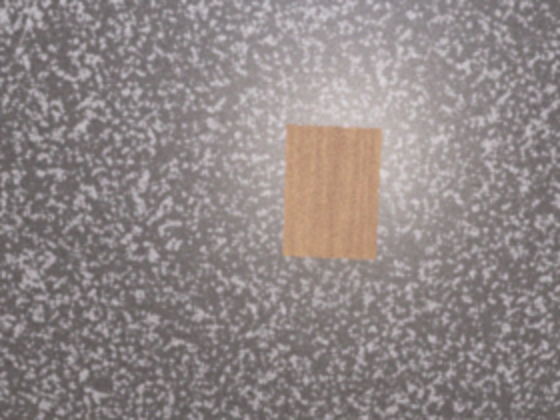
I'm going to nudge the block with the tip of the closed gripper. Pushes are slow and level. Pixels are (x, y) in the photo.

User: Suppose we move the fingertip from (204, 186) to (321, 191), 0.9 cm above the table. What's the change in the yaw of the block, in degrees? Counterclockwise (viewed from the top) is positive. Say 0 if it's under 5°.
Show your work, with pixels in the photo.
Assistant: In the photo, it goes mostly right.
The center of mass is at (332, 191).
The push's line passes through the center of mass.
Pushing right, through the center of mass, slides it with almost no turn.
Answer: 0
